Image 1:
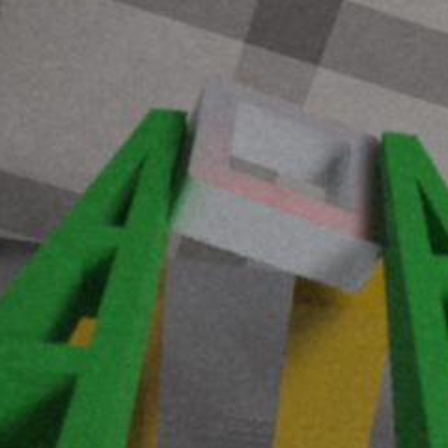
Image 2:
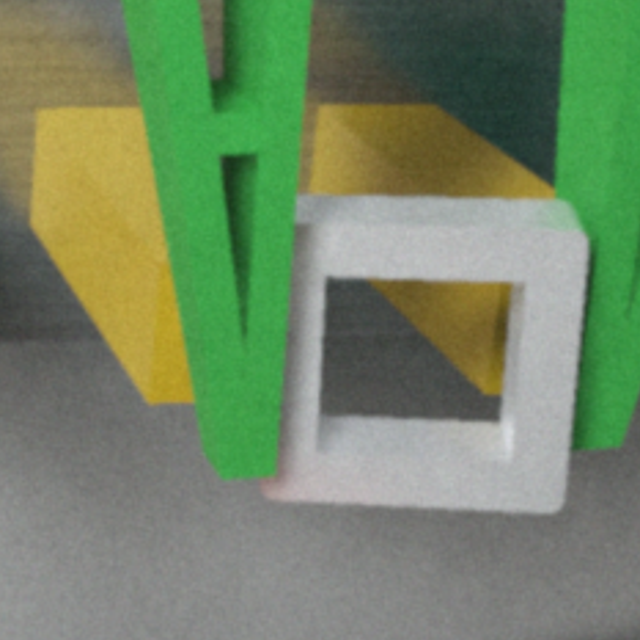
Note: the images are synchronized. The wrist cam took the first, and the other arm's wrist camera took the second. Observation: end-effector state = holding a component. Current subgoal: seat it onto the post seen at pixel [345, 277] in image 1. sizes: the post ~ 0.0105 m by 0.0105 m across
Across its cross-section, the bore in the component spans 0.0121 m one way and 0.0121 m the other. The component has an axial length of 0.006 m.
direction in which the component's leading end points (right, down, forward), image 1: [-0.43, 0.78, 0.45]
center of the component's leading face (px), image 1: (268, 203)
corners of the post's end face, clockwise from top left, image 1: (299, 242), (393, 253), (394, 315), (292, 303)
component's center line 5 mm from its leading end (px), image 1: (289, 164)

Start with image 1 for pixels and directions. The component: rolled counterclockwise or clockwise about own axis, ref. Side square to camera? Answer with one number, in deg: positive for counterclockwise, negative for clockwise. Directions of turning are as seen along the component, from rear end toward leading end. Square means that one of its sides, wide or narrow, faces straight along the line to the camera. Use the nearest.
13
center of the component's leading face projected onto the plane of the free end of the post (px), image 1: (258, 291)
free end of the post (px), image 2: (226, 332)

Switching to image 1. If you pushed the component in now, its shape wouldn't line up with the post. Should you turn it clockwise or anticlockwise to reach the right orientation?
Turn it clockwise.

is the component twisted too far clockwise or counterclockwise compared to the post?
counterclockwise
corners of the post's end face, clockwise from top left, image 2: (160, 263), (306, 261), (291, 399), (148, 403)
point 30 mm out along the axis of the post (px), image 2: (379, 523)
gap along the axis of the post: 11 mm
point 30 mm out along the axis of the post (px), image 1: (387, 21)

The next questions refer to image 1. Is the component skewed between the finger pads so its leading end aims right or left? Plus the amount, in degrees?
17 deg left

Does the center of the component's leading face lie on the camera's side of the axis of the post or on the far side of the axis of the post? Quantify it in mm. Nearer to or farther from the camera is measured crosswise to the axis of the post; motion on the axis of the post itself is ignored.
4 mm to the camera's side

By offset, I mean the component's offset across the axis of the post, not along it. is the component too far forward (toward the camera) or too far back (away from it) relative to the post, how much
too far forward, 4 mm
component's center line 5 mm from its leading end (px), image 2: (417, 362)

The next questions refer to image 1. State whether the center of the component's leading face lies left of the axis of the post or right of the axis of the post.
left

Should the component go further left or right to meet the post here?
right
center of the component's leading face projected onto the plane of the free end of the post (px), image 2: (353, 276)
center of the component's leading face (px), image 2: (412, 334)

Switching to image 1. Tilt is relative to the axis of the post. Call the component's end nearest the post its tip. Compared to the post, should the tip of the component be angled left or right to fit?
Right.

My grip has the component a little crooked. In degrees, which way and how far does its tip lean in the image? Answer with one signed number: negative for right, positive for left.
17°

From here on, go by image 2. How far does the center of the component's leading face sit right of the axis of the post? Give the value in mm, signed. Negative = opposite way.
9

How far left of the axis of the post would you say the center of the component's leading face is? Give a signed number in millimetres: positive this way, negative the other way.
-9
